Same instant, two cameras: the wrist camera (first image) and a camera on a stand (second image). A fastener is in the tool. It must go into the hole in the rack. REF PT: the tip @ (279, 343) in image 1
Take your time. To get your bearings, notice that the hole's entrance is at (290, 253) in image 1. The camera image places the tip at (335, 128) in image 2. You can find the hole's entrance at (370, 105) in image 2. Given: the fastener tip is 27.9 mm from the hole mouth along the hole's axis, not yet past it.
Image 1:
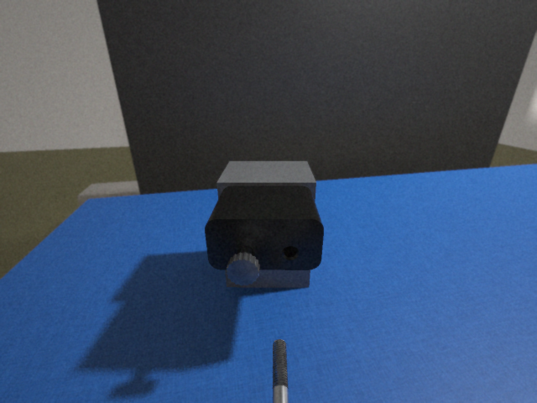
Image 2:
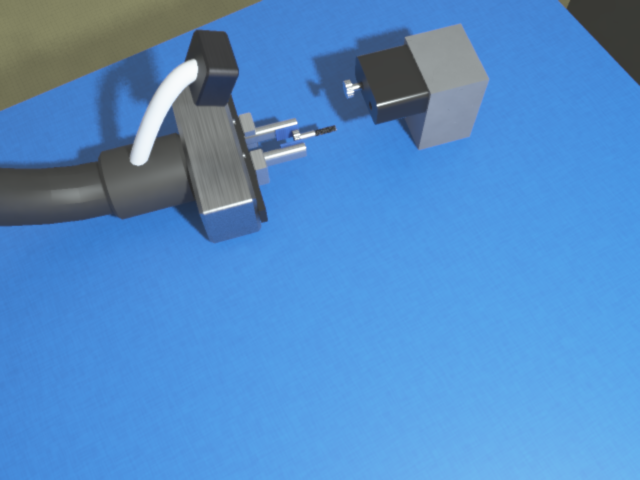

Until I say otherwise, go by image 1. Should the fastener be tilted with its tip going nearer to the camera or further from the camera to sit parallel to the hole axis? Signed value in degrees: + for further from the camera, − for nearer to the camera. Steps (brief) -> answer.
If it were straight, the fastener would be seen about 52° from end-on
It's seen about 52° from end-on
Its back end leans 52 - 52 = 0°
So: 0
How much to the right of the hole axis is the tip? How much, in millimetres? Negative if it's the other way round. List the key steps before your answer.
Tip at (279, 343), hole at (290, 253)
Gap along the axis ≈ 27.9 mm
Pushed straight in, it lands at (278, 296)
Its miss has a component of 14.0 px to the left
Scale that way ≈ 1.96 px/mm
Offset = 14.0 / 1.96 = 7.1 mm
So: -7.1
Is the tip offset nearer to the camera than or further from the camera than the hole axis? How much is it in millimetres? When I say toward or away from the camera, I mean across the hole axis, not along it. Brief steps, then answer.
Image 1: tip at (279, 343), hole at (290, 253)
Image 2: tip at (335, 128), hole at (370, 105)
Let g be the gap along the axis, d the offset away from image 1's camera, and s the offset to the right in image 1
s ≈ -7.1 mm
In image 1 it looks 37.8 mm out along the axis: 0.58 g + 0.82 d + 0.04 s = 37.8
In image 2 it looks 33.1 mm out along the axis: 0.97 g + 0.19 d - 0.14 s = 33.1
Solving: g = 27.9 mm, d = 26.7 mm
So: 26.7 mm further
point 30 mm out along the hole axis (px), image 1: (294, 299)
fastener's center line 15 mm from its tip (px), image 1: (280, 379)
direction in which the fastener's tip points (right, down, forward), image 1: [0.01, -0.40, 0.92]
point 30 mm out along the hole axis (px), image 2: (335, 114)
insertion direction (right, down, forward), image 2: [0.96, -0.27, 0.11]
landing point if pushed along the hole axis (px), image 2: (366, 120)
